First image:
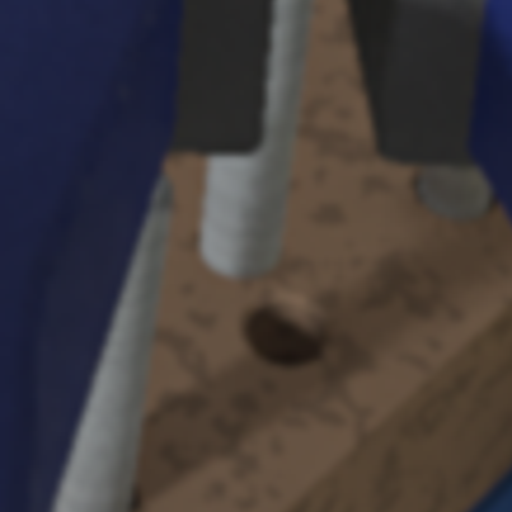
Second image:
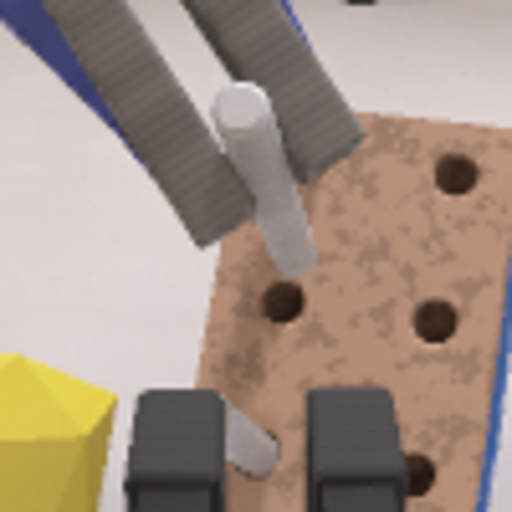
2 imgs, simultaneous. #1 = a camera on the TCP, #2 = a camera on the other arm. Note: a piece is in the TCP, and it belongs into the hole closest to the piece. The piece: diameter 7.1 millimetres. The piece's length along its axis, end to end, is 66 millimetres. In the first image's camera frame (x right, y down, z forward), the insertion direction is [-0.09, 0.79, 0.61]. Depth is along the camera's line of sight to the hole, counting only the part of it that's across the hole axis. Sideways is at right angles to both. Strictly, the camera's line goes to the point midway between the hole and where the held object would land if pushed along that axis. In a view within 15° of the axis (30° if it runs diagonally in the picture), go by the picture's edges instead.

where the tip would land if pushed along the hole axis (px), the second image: [305, 276]

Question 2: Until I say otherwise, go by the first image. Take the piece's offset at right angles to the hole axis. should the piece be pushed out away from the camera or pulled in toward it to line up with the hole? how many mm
pushed out away from the camera, 2 mm

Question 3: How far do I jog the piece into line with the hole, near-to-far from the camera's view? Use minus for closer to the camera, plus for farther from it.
+2 mm
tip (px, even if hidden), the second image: [296, 258]
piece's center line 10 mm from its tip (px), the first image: [249, 172]
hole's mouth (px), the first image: [286, 329]
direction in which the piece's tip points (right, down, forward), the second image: [0.09, 0.27, 0.96]
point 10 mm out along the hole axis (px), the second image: [273, 287]
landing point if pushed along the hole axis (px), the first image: [225, 338]
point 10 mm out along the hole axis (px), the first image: [301, 255]
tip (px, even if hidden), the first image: [239, 254]
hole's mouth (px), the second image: [282, 302]
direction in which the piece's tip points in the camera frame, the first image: [-0.06, 0.80, 0.59]

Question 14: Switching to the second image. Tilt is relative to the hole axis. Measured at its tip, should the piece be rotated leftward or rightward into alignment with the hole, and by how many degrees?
Rightward, 2°
